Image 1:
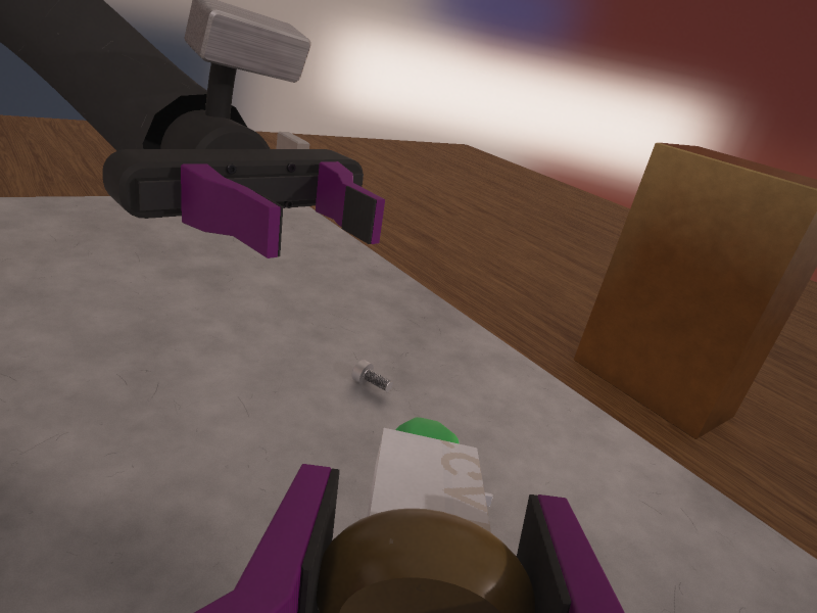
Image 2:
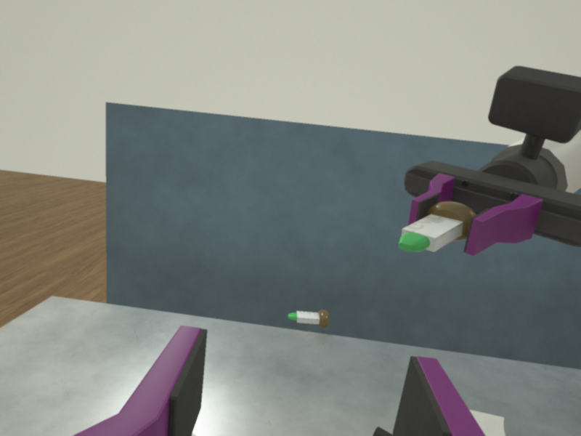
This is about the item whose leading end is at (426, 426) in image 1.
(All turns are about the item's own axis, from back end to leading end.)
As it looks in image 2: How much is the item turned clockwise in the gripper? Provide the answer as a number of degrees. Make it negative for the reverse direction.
-5.3

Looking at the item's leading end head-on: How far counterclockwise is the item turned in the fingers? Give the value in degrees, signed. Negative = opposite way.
5.3

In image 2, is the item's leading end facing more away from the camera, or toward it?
Toward
